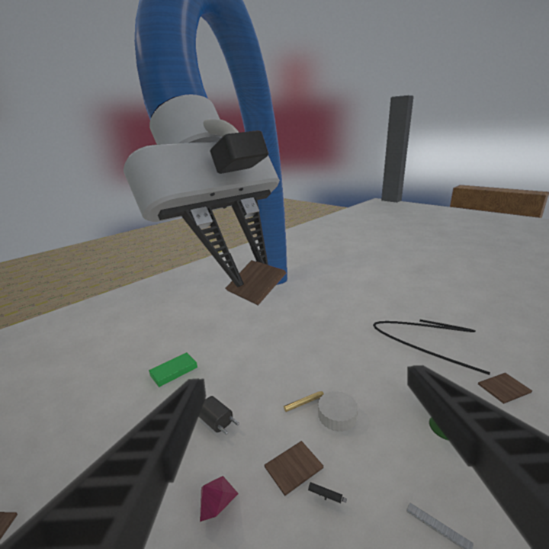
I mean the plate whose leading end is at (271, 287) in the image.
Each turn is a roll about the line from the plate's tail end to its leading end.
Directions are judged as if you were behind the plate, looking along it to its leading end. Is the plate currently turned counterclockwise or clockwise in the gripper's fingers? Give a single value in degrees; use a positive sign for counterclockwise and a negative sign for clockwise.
-30
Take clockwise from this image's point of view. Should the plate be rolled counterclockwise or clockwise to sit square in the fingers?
Clockwise
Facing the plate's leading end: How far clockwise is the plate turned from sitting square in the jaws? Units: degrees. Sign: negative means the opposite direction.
-30
